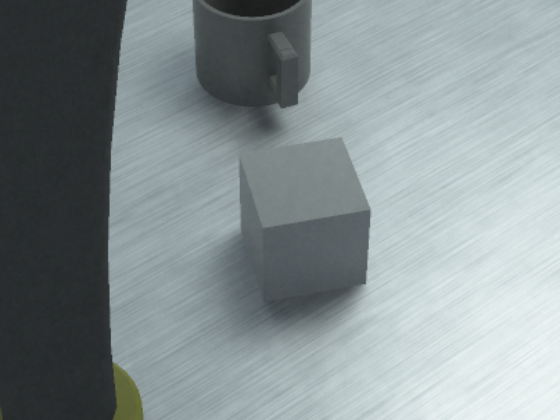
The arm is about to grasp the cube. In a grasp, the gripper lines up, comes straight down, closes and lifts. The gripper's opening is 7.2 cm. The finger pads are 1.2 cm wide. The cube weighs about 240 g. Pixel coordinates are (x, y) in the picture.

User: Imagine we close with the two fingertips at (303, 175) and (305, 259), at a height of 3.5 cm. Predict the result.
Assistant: It's held firmly, and lifts cleanly.
